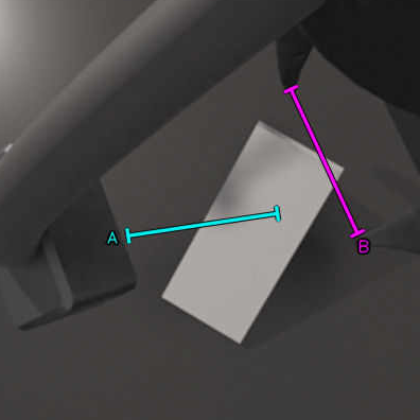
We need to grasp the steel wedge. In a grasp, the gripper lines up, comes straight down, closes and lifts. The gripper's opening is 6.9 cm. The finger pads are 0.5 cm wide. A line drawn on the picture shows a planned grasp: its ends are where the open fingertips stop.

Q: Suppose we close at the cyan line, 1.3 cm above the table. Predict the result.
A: A finger hits the steel wedge on the way in.
